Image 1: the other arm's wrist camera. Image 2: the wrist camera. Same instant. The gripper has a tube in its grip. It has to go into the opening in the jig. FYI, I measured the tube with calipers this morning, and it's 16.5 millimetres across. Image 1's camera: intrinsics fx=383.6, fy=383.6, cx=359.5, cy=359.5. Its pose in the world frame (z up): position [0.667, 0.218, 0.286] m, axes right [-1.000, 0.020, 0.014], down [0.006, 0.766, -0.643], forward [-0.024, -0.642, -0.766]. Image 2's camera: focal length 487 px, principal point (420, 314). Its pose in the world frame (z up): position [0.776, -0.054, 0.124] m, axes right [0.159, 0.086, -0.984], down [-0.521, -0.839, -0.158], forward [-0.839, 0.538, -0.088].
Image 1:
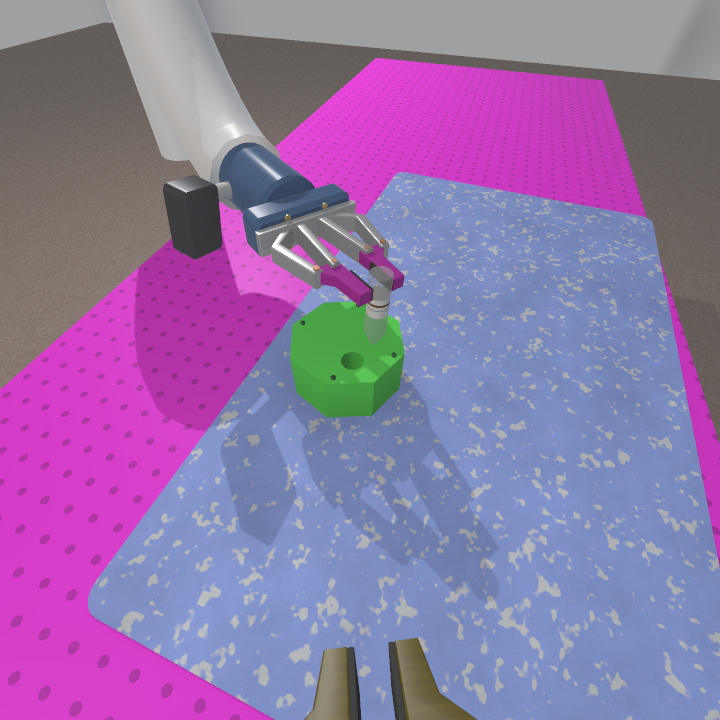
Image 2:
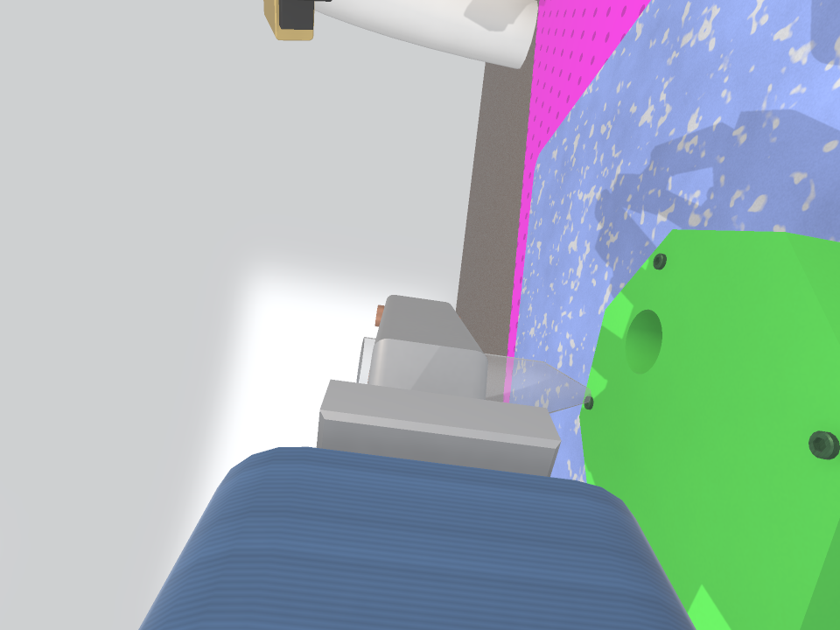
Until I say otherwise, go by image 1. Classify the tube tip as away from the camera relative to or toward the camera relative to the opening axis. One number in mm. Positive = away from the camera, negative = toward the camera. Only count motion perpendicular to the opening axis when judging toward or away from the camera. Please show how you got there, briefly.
Image 1: tip at (373, 342), opening at (352, 360)
Image 2: tip at (588, 395), opening at (642, 341)
Let g be the gap along the axis, d the offset away from image 1's camera, and s the offset to the right in image 1
s ≈ 16.5 mm
In image 1 it looks 14.4 mm out along the axis: 0.64 g + 0.77 d - 0.03 s = 14.4
In image 2 it looks 12.1 mm out along the axis: 0.87 g - 0.26 d + 0.43 s = 12.1
Solving: g = 9.2 mm, d = 11.7 mm
Answer: 11.7
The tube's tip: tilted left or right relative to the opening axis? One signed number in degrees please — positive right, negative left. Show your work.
Tip at (373, 342)
50 mm back along its center line: (378, 295)
If it were straight, that would be at (376, 294)
The difference has a component of 2.7 px right
At about 1.41 px/mm, that's 2.7 / 1.41 = 1.9 mm
Its back end leans asin(1.9 / 50) = 2° that way, so its tip points left
Answer: -2
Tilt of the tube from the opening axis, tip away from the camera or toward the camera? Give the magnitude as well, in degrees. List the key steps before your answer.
If it were straight, the tube would be seen about 43° from end-on
It's seen about 43° from end-on
Its back end leans 43 - 43 = 0°
Answer: 0°
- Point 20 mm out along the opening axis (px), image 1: (352, 343)
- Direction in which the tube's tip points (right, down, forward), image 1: [-0.05, 0.64, 0.77]
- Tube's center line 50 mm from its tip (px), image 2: (423, 373)
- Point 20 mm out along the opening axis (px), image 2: (575, 330)
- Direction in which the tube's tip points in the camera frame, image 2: [0.99, 0.14, 0.06]
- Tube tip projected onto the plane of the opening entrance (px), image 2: (617, 399)
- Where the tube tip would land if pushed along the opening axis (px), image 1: (372, 350)
